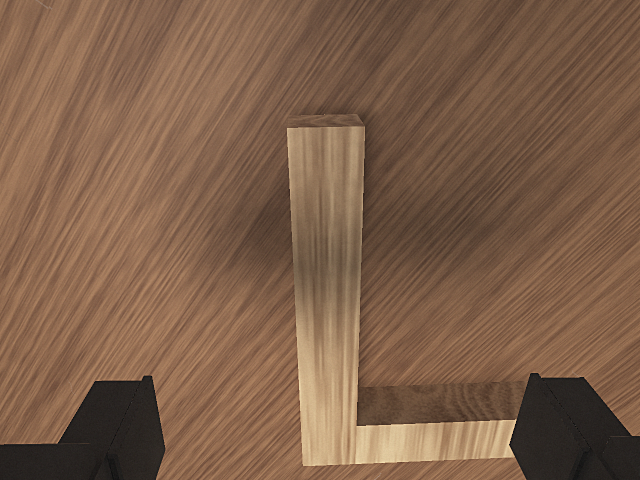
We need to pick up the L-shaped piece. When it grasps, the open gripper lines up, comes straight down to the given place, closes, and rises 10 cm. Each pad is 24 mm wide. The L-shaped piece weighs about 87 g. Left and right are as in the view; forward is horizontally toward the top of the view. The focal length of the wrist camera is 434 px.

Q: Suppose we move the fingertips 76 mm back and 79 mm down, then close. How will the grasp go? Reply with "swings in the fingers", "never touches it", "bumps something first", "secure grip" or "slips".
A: bumps something first

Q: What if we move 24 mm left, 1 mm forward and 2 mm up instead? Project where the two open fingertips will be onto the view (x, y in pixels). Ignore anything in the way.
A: (51, 417) and (423, 413)

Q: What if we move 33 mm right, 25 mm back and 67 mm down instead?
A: (301, 326) and (511, 326)
